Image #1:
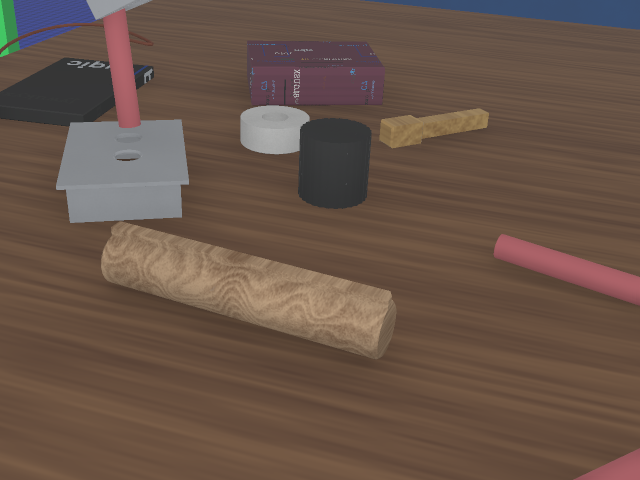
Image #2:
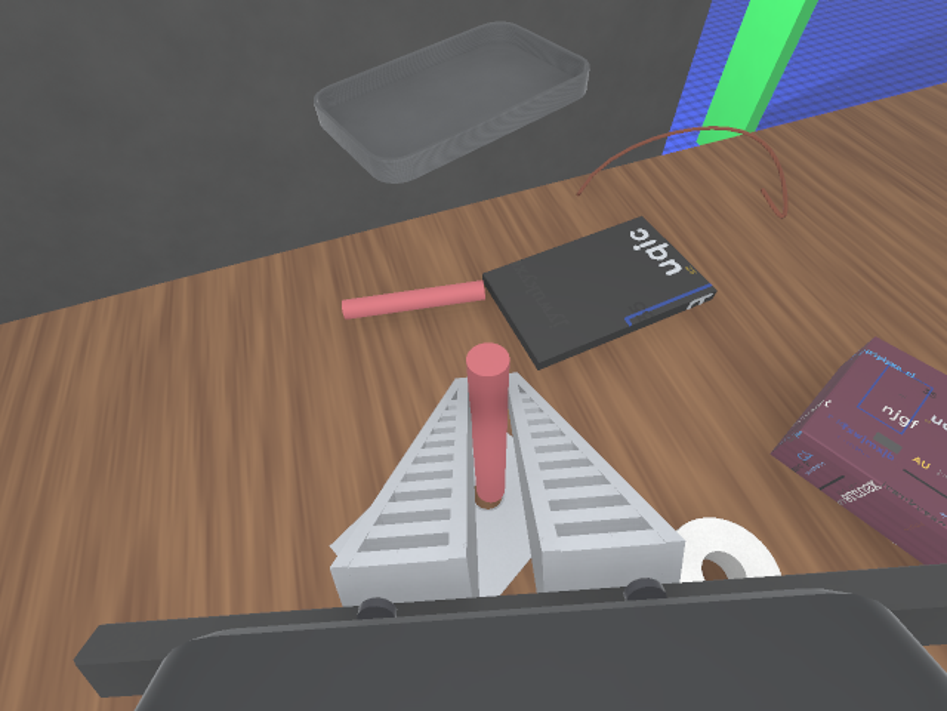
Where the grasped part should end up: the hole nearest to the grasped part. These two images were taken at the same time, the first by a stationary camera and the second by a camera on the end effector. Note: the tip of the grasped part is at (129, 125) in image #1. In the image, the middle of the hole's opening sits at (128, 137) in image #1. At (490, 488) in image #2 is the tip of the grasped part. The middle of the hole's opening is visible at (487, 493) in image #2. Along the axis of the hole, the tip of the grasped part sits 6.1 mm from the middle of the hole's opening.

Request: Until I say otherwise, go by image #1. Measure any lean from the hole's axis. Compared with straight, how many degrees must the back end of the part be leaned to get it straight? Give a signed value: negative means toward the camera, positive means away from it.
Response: -4.4°
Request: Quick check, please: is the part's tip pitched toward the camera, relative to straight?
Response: Yes
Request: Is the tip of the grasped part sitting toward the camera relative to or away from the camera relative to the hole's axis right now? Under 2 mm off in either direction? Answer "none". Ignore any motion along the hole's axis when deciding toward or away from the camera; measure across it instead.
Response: none
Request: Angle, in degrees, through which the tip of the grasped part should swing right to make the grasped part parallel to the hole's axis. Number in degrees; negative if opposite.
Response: -3.6
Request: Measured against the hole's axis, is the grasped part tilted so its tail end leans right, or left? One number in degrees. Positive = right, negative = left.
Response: -3.6
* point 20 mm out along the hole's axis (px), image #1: (125, 97)
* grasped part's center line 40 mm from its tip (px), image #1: (117, 38)
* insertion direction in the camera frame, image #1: [-0.04, 0.88, 0.47]
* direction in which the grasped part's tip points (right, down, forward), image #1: [0.04, 0.91, 0.42]
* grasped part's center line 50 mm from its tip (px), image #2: (489, 413)
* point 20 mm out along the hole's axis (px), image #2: (486, 474)
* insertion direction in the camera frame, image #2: [0.06, 0.55, 0.84]
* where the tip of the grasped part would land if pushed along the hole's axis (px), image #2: (490, 493)
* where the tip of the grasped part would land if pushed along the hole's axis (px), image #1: (130, 137)
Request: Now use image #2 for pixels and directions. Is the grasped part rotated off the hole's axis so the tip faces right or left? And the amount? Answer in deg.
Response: left, 0.3 deg
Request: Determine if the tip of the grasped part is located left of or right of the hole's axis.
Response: right
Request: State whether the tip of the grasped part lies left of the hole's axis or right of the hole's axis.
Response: right
